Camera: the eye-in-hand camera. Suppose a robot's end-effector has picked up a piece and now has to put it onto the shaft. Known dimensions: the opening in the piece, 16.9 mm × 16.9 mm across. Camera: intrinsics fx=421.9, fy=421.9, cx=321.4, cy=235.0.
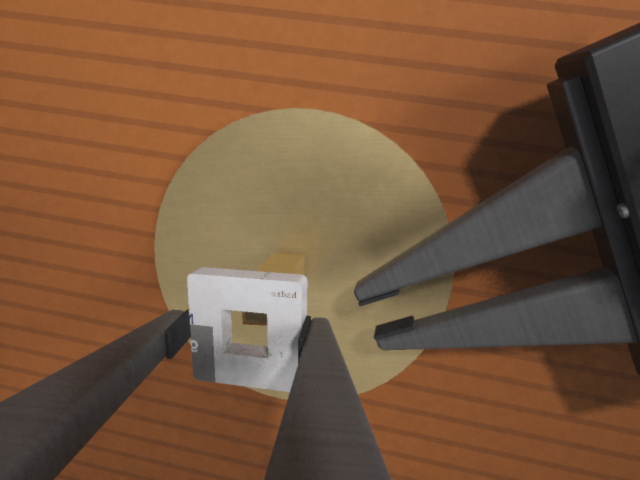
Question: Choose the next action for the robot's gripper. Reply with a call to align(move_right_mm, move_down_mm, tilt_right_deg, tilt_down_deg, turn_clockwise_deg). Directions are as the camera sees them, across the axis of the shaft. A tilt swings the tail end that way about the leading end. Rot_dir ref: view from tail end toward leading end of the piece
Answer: align(-1.0, -1.0, 3, 0, -1)
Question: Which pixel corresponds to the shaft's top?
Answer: [259, 308]
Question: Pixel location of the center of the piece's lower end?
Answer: [252, 323]
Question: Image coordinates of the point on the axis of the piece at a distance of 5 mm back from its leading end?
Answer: [247, 329]
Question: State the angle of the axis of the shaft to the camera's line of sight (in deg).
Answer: 28°
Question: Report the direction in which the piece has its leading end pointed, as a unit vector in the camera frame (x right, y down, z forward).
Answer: [0.19, -0.22, 0.96]
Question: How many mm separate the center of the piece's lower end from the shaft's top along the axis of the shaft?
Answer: 11.9 mm
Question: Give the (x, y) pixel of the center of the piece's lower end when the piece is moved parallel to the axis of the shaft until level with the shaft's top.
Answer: [261, 311]
